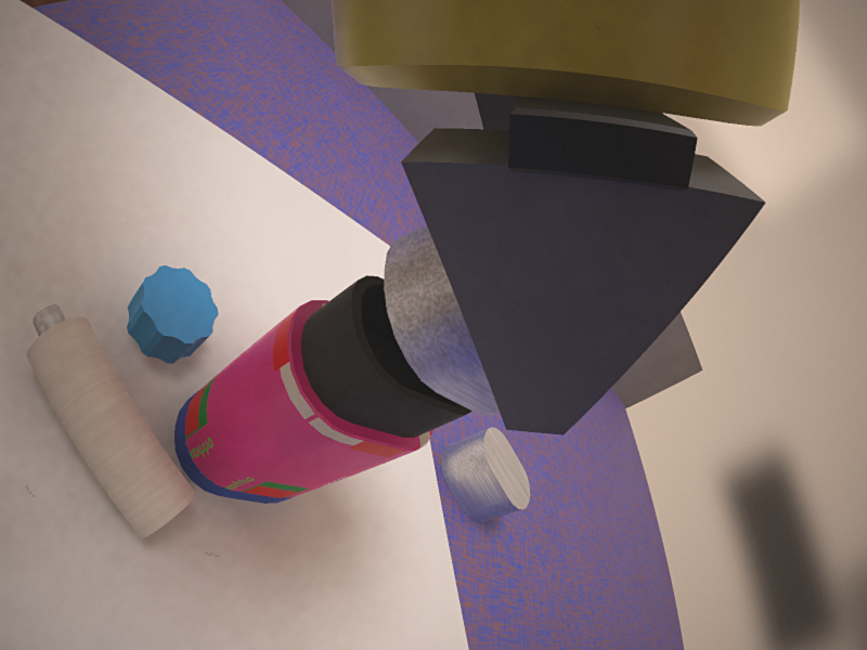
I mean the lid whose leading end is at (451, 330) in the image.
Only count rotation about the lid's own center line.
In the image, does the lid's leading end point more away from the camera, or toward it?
Away
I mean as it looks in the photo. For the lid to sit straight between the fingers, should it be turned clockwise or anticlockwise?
Clockwise
